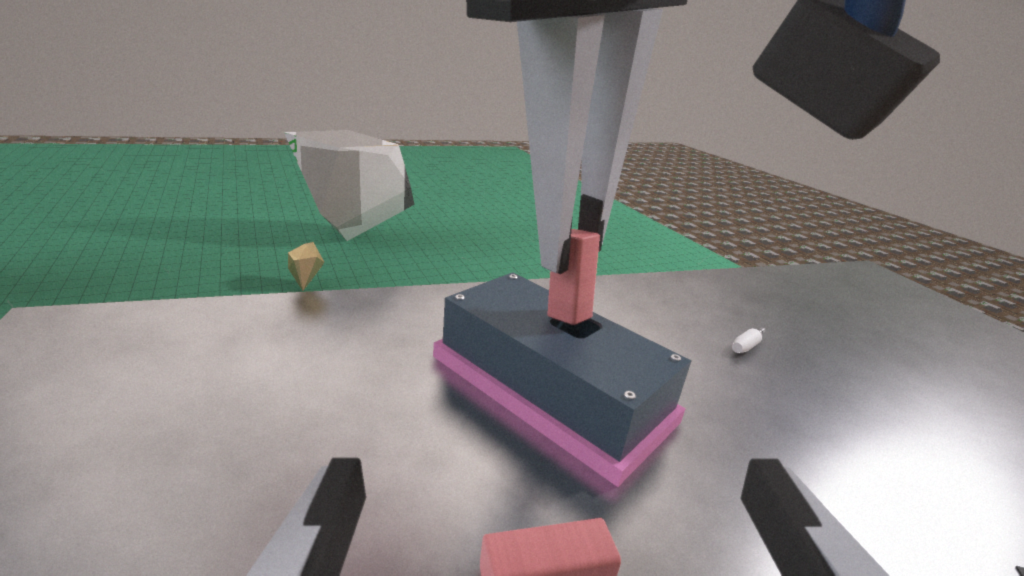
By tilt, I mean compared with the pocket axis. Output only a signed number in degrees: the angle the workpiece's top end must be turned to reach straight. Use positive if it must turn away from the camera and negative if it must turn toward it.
-9
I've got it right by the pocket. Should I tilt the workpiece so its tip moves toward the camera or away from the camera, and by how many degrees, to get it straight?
Tip away from the camera, 9°
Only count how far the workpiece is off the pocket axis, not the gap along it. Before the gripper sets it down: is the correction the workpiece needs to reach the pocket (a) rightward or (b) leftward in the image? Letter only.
a
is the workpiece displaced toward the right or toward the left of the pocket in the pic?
toward the left
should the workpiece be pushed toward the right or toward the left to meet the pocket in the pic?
toward the right
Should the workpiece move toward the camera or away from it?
toward
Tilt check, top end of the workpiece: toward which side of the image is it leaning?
Left
